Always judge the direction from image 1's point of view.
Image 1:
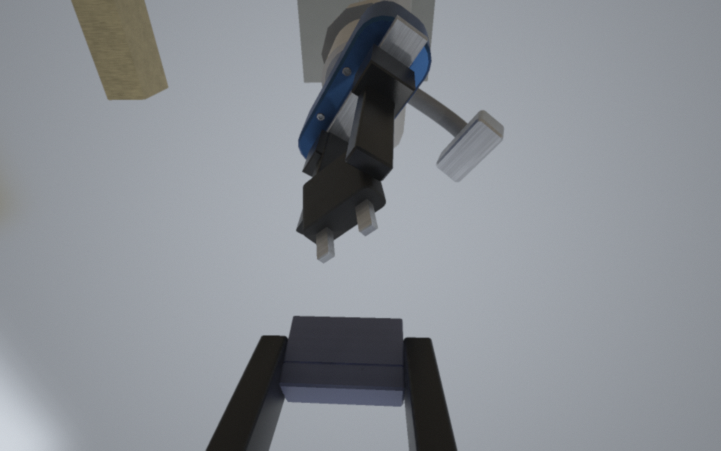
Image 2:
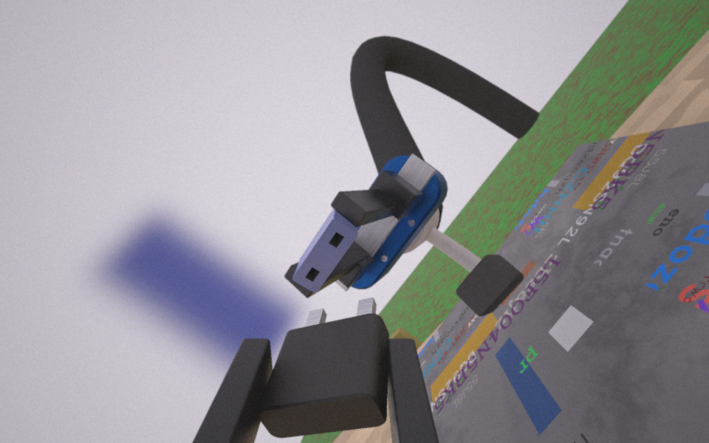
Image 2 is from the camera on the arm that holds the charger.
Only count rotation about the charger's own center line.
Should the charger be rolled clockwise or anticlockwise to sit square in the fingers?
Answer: Anticlockwise
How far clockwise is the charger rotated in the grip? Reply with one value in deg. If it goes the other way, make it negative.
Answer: 20
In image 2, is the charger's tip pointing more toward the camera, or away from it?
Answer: Away
